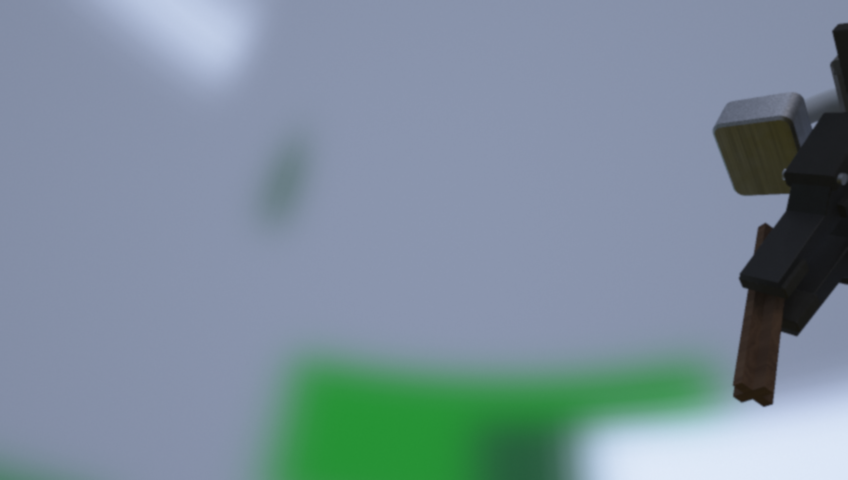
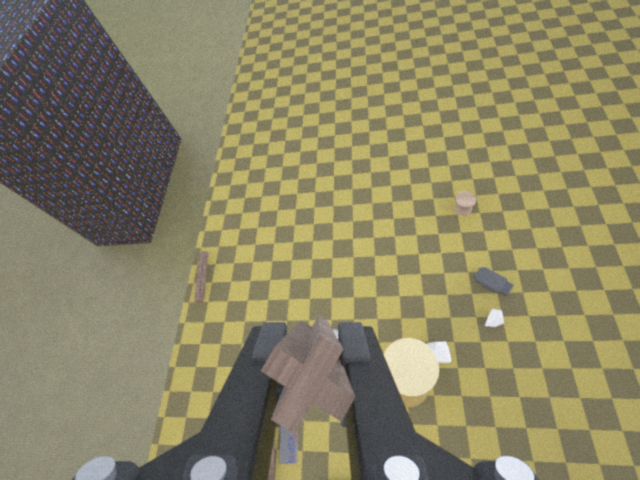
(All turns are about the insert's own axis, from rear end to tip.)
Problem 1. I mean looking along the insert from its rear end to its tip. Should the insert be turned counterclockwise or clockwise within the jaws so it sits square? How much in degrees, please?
31° counterclockwise
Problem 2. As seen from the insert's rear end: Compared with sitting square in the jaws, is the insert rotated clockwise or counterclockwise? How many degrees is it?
31° clockwise
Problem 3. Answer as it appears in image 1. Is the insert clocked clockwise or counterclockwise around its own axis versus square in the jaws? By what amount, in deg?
31° counterclockwise
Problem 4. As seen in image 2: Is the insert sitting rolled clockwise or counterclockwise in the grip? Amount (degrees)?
31° clockwise
